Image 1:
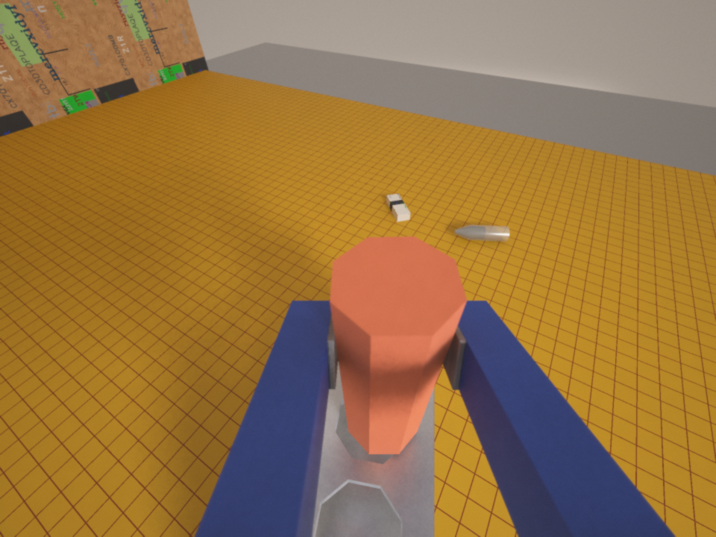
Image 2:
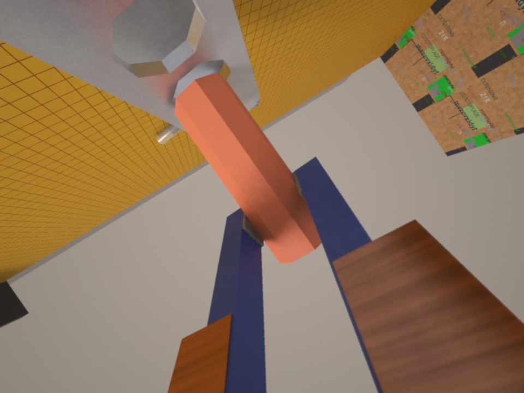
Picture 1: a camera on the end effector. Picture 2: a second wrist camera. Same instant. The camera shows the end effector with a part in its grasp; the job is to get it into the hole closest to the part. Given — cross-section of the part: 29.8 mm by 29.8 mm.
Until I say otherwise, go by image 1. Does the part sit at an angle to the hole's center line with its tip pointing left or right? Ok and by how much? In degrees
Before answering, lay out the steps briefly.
Tip at [381, 416]
50 mm back along its center line: [387, 365]
If it were straight, that would be at [389, 364]
The difference has a component of 2.3 px left
At about 3.04 px/mm, that's 2.3 / 3.04 = 0.8 mm
Its back end leans asin(0.8 / 50) = 1° that way, so its tip points right
Final answer: right, 1 degree
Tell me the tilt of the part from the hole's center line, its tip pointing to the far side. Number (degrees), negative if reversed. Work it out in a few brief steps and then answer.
If it were straight, the part would be seen about 19° from end-on
It's seen about 18° from end-on
Its back end leans 19 - 18 = 1° to the near side, so its tip points to the far side
Final answer: 1
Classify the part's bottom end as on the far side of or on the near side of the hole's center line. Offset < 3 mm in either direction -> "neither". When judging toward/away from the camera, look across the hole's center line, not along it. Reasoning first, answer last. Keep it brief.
Image 1: tip at [381, 416], hole at [372, 421]
Image 2: tip at [200, 97], hole at [202, 86]
Let g be the gap along the axis, d the offset away from image 1's camera, and s the offset to the right in image 1
s ≈ 4.1 mm
In image 1 it looks 2.4 mm out along the axis: 0.31 g + 0.95 d - 0.04 s = 2.4
In image 2 it looks 3.5 mm out along the axis: 0.88 g + 0.46 d + 0.03 s = 3.5
Solving: g = 2.9 mm, d = 1.7 mm
Final answer: neither
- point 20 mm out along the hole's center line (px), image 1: [373, 404]
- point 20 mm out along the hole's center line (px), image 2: [225, 118]
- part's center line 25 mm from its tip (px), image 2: [228, 136]
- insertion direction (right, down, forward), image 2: [-0.57, -0.82, -0.01]
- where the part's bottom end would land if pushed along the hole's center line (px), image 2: [197, 92]
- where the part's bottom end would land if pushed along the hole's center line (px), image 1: [381, 418]
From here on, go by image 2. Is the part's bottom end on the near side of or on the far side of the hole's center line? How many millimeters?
far side, 2.1 mm
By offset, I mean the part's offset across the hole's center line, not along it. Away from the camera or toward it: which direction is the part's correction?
Toward the camera.
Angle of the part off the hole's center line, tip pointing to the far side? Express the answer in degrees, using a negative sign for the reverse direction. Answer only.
1
